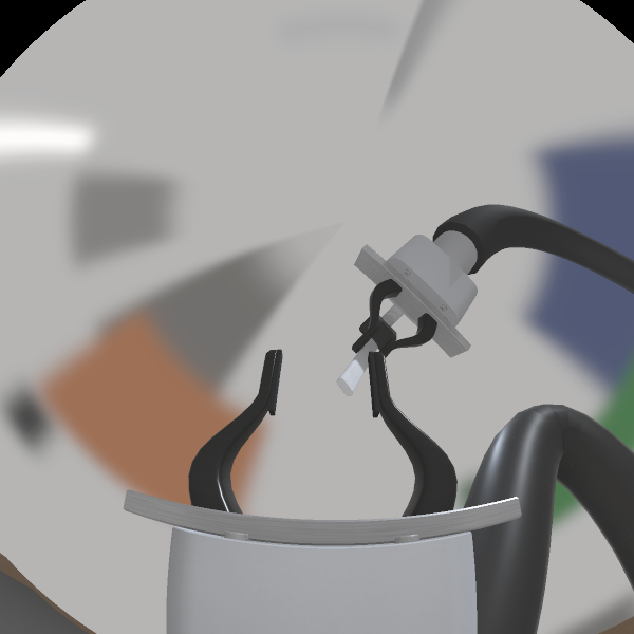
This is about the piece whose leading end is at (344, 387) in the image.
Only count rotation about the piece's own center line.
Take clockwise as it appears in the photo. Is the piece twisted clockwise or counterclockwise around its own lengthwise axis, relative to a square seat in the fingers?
clockwise
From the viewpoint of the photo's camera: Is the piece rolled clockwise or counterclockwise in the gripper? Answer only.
clockwise
